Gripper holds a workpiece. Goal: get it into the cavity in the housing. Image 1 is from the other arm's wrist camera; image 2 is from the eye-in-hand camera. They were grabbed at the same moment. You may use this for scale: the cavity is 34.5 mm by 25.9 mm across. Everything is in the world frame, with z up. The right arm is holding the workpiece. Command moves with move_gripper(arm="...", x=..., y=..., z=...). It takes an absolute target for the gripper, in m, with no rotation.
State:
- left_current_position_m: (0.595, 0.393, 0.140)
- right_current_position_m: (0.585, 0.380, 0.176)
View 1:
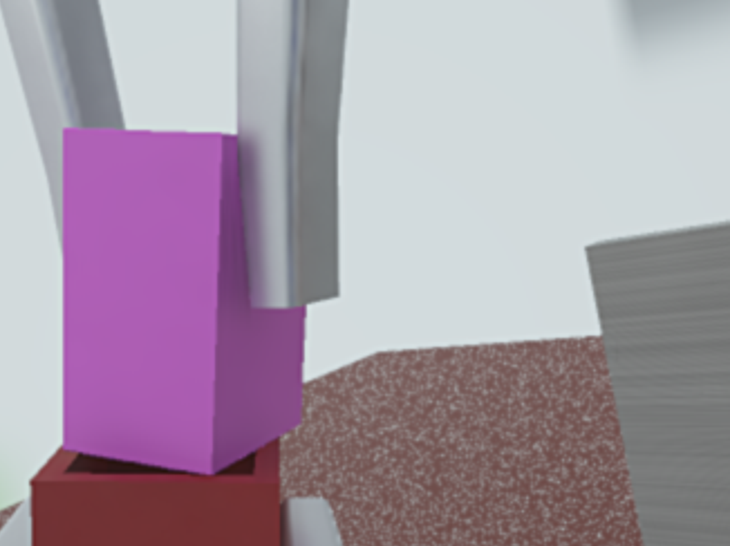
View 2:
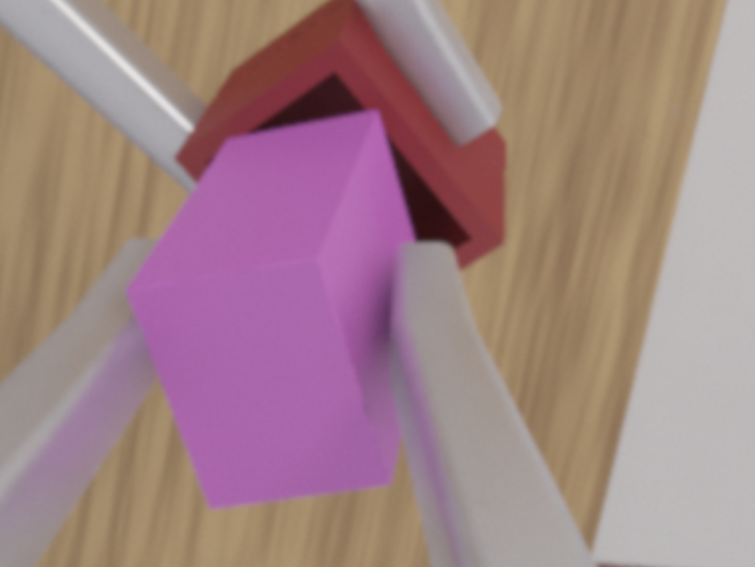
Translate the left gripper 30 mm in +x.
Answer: move_gripper(arm="left", x=0.625, y=0.393, z=0.140)
